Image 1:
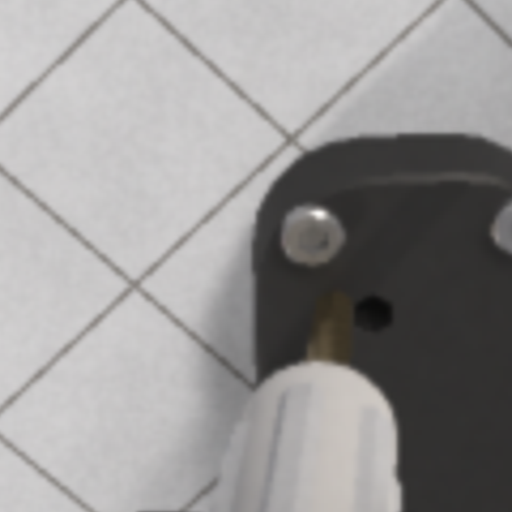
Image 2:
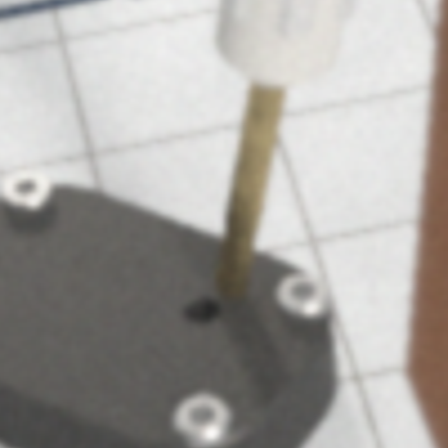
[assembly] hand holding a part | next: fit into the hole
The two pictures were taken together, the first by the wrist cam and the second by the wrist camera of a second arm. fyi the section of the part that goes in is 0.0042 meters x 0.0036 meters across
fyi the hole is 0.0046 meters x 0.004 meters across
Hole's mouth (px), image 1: [372, 315]
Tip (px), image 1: [334, 308]
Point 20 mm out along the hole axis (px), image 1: [395, 418]
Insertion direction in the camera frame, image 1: [-0.06, -0.36, 0.93]
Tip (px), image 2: [229, 288]
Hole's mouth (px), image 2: [202, 309]
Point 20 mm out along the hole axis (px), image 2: [184, 179]
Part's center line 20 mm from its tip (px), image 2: [254, 156]
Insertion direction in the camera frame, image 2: [0.11, 0.76, 0.64]
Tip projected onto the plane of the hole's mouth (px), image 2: [230, 291]
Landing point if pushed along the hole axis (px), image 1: [334, 305]
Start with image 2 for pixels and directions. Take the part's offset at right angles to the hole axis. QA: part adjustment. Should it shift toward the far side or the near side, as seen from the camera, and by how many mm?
Near side, 2.3 mm
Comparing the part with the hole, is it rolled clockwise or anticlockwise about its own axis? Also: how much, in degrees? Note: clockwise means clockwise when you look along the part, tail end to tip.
0°
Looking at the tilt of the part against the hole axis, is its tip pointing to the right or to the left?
Left
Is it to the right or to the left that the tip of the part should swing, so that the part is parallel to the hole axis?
Right
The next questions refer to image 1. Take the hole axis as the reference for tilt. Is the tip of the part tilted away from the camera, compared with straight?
Yes
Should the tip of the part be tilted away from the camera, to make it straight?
No
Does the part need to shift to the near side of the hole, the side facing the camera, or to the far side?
far
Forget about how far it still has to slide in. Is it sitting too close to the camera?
Yes
